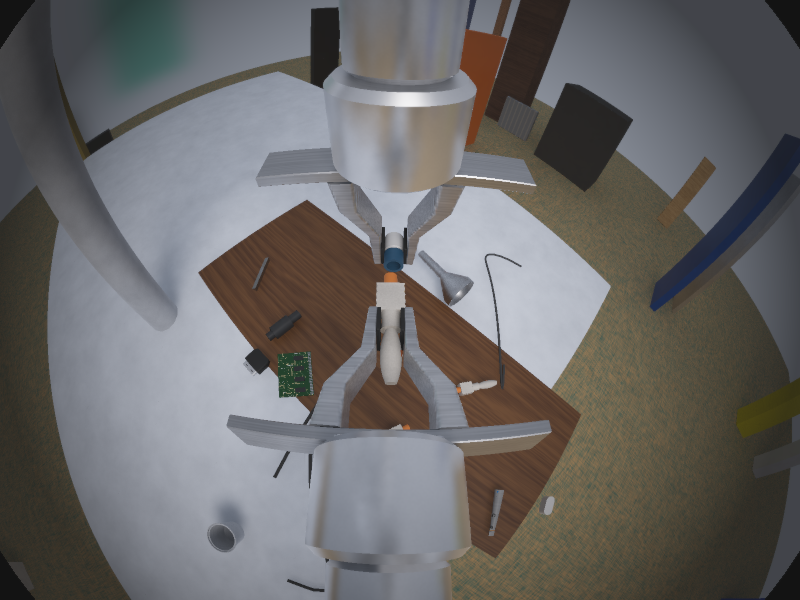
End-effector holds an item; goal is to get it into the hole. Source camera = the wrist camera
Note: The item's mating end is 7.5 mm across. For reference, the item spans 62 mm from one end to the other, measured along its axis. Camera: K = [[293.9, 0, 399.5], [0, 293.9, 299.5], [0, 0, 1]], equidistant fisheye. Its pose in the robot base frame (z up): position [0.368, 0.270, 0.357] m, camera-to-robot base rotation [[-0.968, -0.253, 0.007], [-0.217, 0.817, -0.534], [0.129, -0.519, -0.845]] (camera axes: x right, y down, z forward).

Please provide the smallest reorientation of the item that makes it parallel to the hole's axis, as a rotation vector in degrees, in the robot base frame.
[-1, 0, -1]
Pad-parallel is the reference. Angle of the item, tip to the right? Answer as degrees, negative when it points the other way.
-1
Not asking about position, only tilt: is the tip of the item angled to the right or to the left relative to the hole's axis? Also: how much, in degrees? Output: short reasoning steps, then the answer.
Tip at [390, 276]
50 mm back along its center line: [390, 359]
If it were straight, that would be at [388, 360]
The difference has a component of 2.1 px to the right
At about 2.08 px/mm, that's 2.1 / 2.08 = 1.0 mm
Its tail end leans asin(1.0 / 50) = 1° that way, so its tip points to the left
=> 1° left
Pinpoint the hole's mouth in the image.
[393, 266]
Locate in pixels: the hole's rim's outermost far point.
[393, 270]
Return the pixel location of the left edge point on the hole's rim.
[386, 265]
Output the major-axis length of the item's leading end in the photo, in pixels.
13
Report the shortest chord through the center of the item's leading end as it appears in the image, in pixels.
8
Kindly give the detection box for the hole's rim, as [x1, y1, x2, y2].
[386, 261, 400, 270]
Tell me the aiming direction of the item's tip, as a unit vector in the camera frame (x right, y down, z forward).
[-0.02, -0.84, 0.54]
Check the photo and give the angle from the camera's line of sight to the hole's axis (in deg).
51
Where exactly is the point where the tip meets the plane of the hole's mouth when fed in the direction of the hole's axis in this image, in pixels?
[390, 265]
